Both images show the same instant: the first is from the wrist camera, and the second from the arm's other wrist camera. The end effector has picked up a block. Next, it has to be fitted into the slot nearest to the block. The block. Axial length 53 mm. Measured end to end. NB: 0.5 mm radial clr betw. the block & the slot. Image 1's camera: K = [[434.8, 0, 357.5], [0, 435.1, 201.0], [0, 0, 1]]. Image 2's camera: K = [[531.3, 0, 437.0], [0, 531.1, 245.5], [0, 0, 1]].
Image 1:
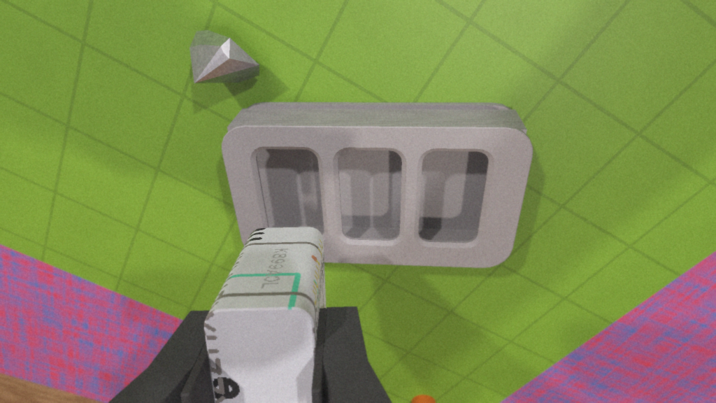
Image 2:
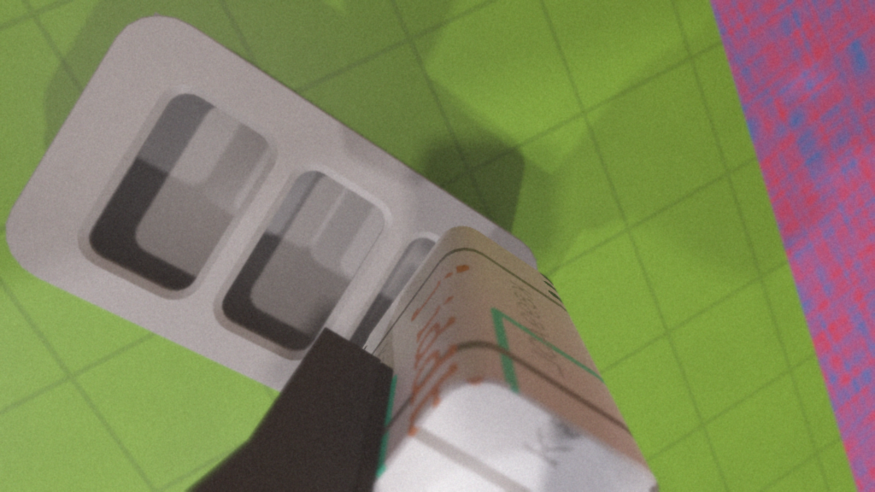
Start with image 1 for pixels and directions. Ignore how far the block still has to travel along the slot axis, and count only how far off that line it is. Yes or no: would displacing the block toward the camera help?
Yes
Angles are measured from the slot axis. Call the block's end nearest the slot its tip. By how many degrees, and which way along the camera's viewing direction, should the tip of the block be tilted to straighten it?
17° toward the camera
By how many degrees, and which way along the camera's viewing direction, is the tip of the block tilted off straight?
17° away from the camera
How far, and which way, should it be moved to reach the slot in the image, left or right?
11.0 mm left
